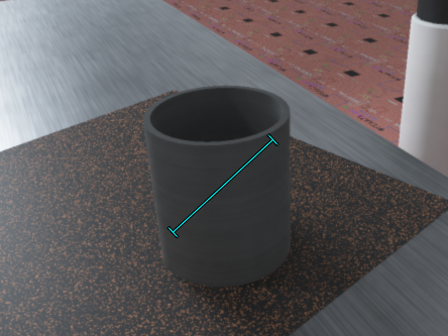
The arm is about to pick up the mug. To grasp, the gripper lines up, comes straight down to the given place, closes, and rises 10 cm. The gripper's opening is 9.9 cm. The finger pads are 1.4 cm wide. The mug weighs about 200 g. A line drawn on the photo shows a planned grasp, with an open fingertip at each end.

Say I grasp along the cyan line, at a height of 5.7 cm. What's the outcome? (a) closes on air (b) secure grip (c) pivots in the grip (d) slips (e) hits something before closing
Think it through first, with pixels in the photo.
Open fingertips: [172, 232] and [272, 139]
Way in: a finger hits the mug at [261, 93].
Answer: e
